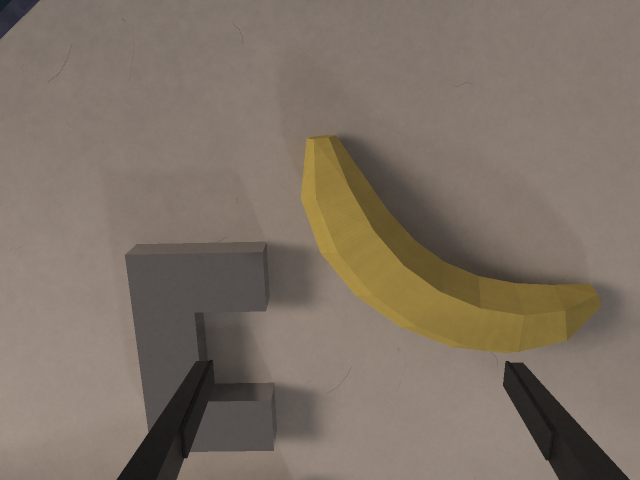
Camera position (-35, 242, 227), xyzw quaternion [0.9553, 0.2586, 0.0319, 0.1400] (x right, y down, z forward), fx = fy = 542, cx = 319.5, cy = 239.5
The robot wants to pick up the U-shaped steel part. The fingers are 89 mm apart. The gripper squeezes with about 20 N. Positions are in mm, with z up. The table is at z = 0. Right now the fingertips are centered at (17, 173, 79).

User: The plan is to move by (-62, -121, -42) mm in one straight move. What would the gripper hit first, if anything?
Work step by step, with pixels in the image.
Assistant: Path of the gripper's tip: (358, 372) to (77, 473)
Height above the table: 79 mm to 36 mm
Nothing is in the way.
Answer: Nothing
